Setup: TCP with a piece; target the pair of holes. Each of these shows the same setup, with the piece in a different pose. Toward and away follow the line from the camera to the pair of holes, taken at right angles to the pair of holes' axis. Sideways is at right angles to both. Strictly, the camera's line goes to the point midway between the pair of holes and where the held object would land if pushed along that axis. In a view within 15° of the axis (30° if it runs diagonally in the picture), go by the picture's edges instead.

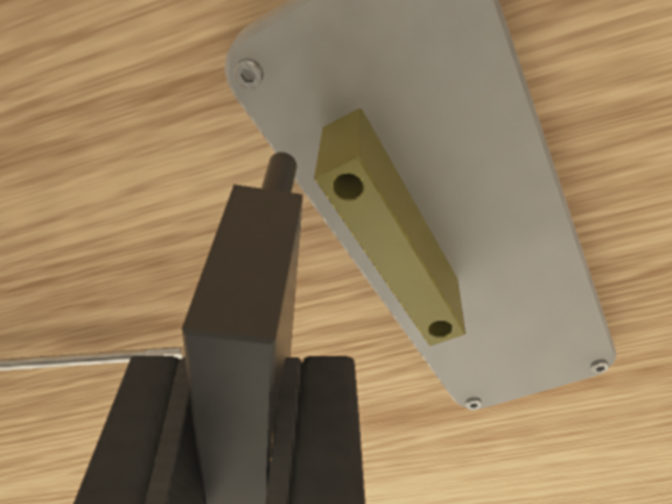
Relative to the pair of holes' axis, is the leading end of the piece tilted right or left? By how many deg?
0 degrees
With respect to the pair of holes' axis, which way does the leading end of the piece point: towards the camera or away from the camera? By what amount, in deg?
0 degrees
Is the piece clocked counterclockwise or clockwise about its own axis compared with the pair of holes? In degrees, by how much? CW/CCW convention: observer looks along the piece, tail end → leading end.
Clockwise, 37 degrees
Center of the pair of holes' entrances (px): (399, 266)
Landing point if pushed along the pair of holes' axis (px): (285, 235)
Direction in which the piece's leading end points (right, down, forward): [0.00, -0.71, 0.71]

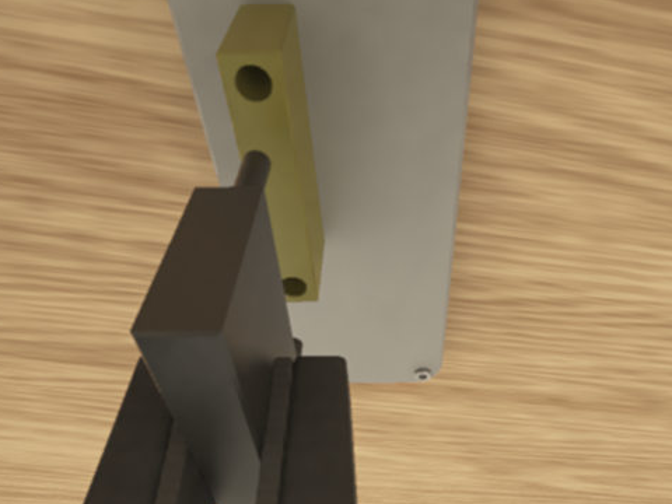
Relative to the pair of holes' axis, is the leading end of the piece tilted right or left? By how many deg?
Right, 1 degree
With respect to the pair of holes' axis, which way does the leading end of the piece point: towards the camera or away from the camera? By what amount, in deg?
Away, 2 degrees
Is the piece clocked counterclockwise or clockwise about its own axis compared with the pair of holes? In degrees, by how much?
0 degrees
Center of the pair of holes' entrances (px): (276, 202)
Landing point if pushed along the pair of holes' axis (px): (281, 246)
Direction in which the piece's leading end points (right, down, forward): [0.00, -0.71, 0.71]

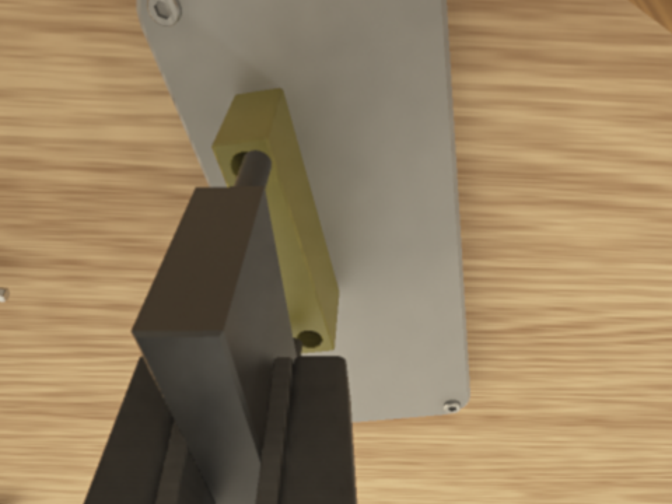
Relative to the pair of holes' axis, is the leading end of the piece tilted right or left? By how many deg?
0 degrees
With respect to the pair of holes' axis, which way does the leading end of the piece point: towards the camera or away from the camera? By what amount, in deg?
0 degrees
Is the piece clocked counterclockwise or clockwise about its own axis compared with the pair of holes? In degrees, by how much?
Clockwise, 8 degrees
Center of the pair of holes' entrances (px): (282, 265)
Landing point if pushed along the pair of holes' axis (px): (280, 255)
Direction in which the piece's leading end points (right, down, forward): [0.00, -0.71, 0.71]

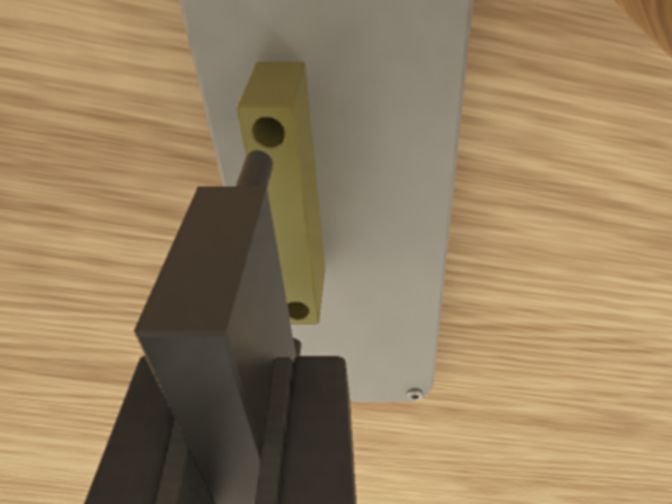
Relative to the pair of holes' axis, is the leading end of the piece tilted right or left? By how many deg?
0 degrees
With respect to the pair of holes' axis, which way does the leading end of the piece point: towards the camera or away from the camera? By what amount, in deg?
0 degrees
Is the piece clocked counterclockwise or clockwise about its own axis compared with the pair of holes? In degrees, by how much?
0 degrees
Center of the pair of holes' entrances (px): (284, 234)
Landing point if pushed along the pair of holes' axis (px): (284, 234)
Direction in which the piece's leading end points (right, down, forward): [0.00, -0.71, 0.71]

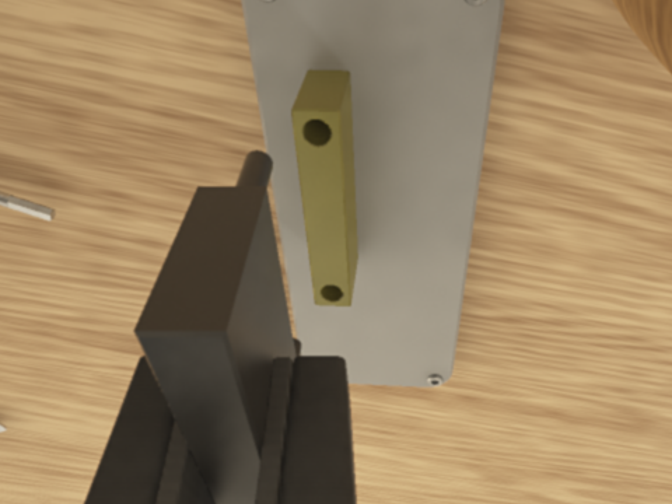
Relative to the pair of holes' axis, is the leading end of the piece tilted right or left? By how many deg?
Left, 3 degrees
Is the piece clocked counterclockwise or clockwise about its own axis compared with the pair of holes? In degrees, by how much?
0 degrees
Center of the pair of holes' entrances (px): (325, 223)
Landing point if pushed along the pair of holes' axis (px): (298, 197)
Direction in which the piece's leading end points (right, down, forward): [0.00, -0.71, 0.71]

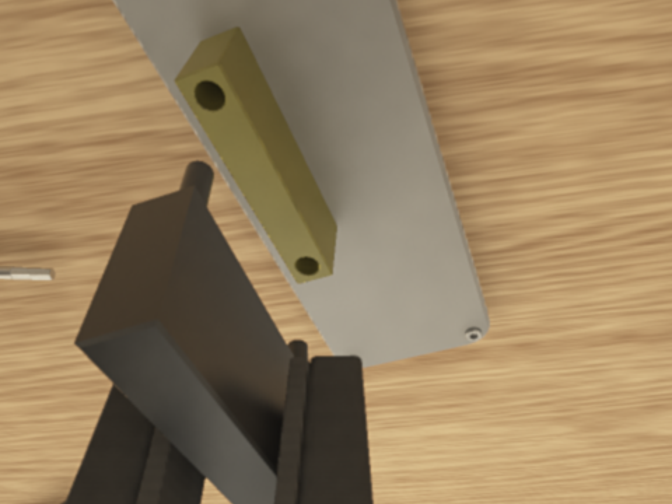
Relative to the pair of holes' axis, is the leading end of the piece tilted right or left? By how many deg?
Left, 5 degrees
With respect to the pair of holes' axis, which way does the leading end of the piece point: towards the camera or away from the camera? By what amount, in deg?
Away, 4 degrees
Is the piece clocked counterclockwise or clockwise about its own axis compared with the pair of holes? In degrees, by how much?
Clockwise, 4 degrees
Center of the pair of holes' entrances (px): (264, 192)
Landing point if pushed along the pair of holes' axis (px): (271, 207)
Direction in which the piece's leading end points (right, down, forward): [-0.11, -0.68, 0.73]

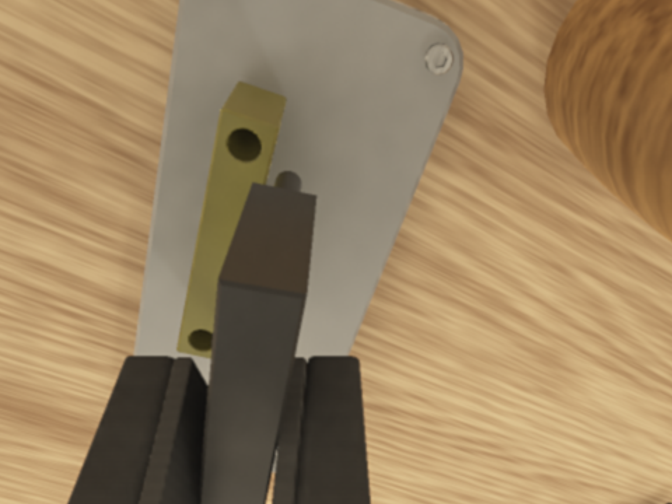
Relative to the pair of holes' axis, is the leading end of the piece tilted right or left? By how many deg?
Right, 1 degree
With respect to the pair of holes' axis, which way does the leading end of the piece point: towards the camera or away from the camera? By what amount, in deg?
0 degrees
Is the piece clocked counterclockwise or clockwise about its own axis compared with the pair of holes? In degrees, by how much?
Counterclockwise, 6 degrees
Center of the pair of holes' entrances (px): (221, 253)
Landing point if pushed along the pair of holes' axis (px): (273, 281)
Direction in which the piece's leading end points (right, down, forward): [-0.06, -0.58, 0.82]

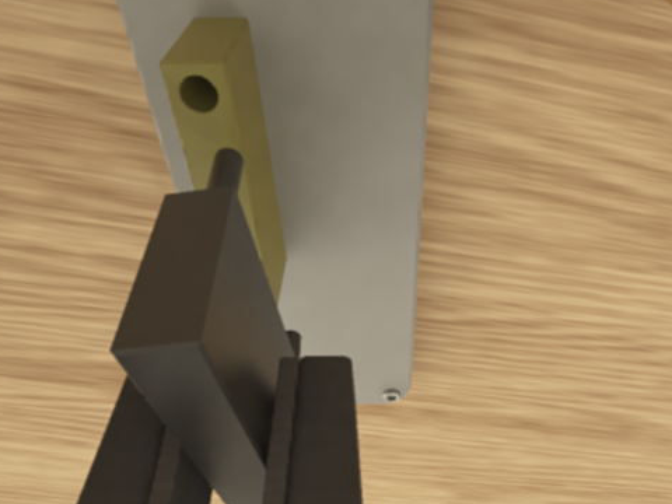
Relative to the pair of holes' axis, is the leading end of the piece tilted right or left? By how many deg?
Left, 4 degrees
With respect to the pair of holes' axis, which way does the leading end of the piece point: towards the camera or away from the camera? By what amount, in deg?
Towards, 1 degree
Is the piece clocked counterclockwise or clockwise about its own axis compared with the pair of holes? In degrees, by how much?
Counterclockwise, 6 degrees
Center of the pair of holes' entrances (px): (227, 215)
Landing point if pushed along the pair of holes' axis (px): (266, 254)
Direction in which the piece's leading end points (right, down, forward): [-0.06, -0.74, 0.67]
